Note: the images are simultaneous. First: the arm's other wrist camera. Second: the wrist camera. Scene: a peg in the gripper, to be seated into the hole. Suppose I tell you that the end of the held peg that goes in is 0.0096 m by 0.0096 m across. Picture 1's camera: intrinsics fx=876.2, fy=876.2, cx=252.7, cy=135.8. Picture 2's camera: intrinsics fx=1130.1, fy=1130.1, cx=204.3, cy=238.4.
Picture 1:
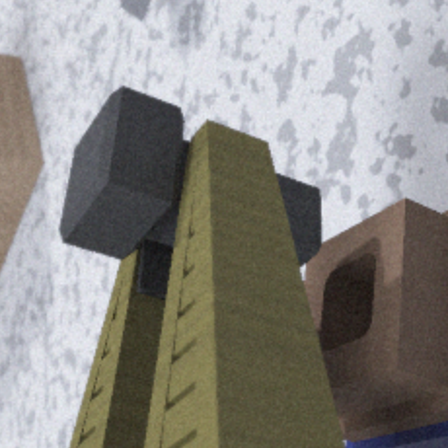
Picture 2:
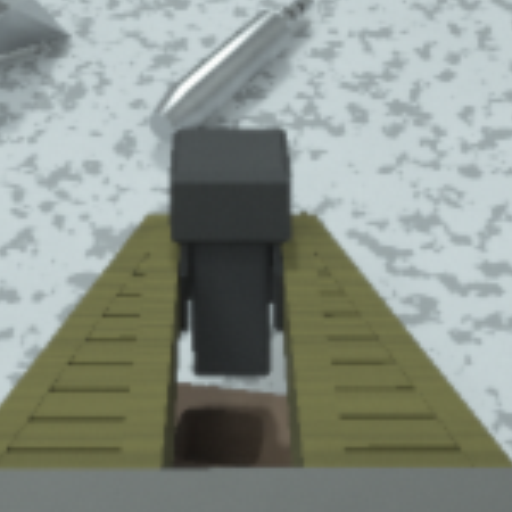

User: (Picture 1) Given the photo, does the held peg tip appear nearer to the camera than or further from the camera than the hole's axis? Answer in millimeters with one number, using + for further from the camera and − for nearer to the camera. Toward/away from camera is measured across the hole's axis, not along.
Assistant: 3

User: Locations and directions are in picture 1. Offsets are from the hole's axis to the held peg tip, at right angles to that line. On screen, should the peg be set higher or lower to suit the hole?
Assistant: lower

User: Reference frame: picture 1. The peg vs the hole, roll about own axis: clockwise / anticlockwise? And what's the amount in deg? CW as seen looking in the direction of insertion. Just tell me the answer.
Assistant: 9° anticlockwise

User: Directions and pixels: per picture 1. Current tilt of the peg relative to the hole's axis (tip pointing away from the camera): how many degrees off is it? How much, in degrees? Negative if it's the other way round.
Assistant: -1

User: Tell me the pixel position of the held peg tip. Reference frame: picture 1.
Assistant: (300, 234)

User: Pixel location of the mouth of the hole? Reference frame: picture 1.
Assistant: (346, 302)

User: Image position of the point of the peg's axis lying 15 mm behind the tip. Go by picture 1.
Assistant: (191, 197)

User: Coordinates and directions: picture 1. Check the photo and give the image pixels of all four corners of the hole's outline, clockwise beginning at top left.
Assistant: (325, 273), (376, 248), (371, 334), (317, 354)

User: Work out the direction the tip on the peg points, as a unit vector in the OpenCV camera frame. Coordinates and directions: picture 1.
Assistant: [0.87, 0.33, 0.37]

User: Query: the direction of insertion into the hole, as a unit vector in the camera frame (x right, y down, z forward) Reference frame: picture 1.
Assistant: [0.85, 0.37, 0.37]

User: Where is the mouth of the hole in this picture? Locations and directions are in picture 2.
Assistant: (218, 436)

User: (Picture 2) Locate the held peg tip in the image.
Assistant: (231, 355)

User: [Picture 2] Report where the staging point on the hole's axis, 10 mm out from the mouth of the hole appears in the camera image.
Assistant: (221, 368)

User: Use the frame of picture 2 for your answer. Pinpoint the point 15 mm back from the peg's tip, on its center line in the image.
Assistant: (230, 251)

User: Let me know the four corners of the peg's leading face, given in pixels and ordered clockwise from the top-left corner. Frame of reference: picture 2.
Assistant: (194, 333), (268, 333), (271, 377), (192, 378)

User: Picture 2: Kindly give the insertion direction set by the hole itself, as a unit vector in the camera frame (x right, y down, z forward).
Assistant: [-0.02, 0.89, 0.46]

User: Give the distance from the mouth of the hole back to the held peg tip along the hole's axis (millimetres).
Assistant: 8

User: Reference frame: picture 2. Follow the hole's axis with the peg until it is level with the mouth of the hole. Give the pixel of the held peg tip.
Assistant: (229, 407)

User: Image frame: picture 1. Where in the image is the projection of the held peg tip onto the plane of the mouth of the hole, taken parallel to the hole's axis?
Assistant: (352, 254)

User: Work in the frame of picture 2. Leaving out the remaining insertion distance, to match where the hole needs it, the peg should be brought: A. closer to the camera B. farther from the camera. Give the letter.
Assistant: A

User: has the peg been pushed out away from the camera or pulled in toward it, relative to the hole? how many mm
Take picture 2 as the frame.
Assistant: pushed out away from the camera, 6 mm
